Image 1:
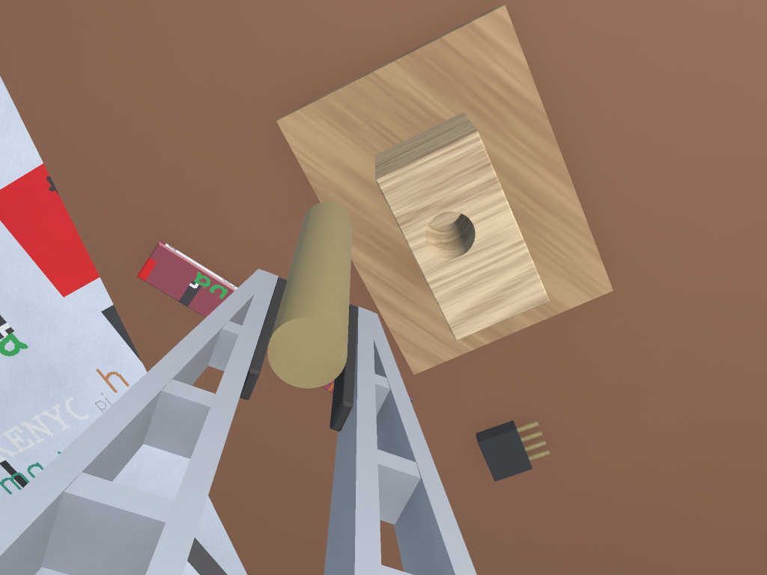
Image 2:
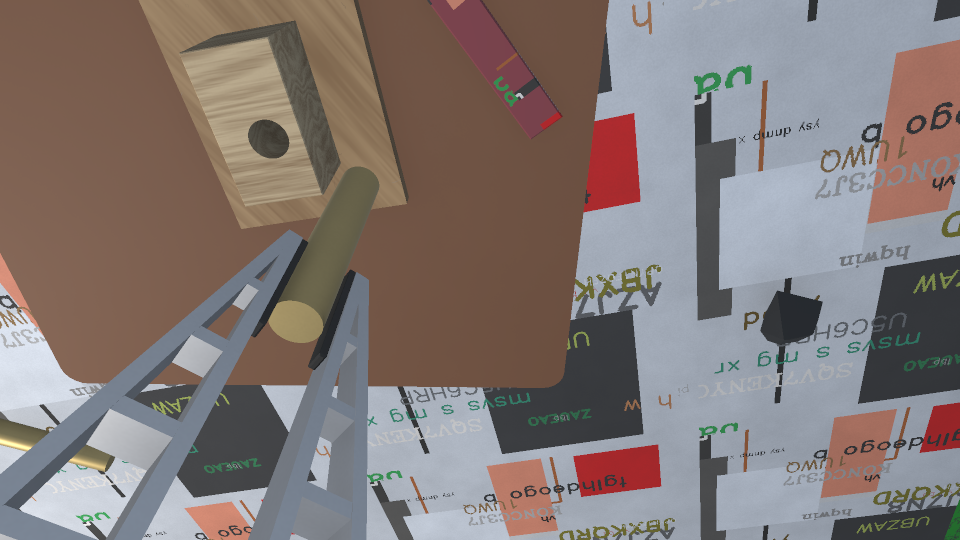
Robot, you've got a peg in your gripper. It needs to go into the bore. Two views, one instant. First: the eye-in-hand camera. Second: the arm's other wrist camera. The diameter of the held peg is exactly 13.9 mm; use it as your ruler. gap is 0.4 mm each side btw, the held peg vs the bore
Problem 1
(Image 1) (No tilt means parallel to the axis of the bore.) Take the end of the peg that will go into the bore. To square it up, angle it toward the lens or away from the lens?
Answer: Toward the lens

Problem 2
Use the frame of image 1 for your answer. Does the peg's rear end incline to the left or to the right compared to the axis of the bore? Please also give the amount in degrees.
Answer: Right, 1.1°

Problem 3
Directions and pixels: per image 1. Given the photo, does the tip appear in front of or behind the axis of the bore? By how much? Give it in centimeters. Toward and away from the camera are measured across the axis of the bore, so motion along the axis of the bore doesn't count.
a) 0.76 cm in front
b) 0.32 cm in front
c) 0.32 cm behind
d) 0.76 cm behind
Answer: a

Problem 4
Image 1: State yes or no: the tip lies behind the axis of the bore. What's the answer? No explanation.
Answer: No

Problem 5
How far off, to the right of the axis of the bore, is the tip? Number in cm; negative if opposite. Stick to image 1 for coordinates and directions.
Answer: -3.50

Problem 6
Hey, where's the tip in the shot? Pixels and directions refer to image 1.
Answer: (327, 225)

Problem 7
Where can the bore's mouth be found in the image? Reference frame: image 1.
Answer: (450, 235)

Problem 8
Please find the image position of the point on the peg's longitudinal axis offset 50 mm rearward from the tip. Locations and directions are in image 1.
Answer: (317, 291)

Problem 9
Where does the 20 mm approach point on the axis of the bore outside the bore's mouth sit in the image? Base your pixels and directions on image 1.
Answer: (458, 260)

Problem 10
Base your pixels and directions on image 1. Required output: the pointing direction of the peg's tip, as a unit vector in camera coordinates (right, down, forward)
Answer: [-0.03, -0.37, 0.93]

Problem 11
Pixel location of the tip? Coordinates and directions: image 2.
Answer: (360, 183)

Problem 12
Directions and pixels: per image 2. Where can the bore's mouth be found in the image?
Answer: (268, 139)

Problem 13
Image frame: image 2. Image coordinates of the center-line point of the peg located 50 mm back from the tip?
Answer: (325, 258)

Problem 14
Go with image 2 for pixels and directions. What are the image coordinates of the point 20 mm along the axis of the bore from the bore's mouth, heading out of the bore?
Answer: (249, 160)

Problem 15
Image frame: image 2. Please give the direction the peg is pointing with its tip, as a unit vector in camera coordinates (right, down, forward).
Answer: [0.03, -0.57, 0.82]

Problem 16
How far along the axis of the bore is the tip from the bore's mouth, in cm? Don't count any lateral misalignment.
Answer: 0.56 cm

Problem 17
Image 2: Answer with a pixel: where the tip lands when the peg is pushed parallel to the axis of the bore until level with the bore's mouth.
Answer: (363, 177)

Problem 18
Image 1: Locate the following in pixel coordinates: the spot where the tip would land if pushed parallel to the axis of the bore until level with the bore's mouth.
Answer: (329, 219)

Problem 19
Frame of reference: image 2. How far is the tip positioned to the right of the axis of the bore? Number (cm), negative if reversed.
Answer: 3.26

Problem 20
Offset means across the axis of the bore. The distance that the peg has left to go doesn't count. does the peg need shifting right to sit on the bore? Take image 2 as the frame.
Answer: no
